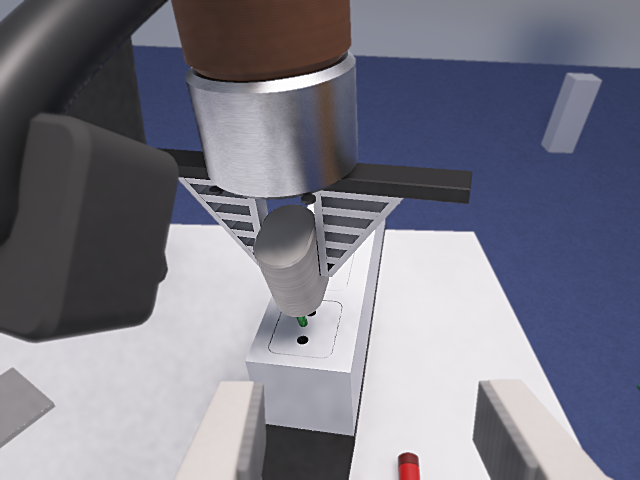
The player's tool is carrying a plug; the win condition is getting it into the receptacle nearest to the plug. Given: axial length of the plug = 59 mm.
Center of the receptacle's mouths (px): [306, 325]
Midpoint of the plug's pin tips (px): [309, 306]
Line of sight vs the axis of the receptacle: 44.6°
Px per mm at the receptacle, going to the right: 2.0
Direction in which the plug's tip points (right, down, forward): [0.14, 0.59, 0.79]
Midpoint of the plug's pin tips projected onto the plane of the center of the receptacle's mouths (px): [311, 322]
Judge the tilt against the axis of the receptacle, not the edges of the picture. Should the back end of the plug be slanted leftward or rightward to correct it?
It should be slanted rightward.
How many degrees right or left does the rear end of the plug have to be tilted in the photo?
6.0° right.
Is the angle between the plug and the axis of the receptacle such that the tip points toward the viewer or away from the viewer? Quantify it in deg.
17.3° away
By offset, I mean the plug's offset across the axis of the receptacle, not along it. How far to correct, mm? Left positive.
2.3 mm
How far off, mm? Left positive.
-2.3 mm
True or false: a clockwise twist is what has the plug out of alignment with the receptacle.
True
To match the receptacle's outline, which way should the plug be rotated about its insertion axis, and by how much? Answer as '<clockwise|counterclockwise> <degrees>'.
counterclockwise 6.7
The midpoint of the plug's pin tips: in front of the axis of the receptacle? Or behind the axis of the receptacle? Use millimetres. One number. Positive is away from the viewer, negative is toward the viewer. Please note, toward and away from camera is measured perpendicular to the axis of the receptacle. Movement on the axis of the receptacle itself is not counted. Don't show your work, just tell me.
2.2
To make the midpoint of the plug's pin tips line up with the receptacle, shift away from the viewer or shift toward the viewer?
Toward
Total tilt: 18.3°
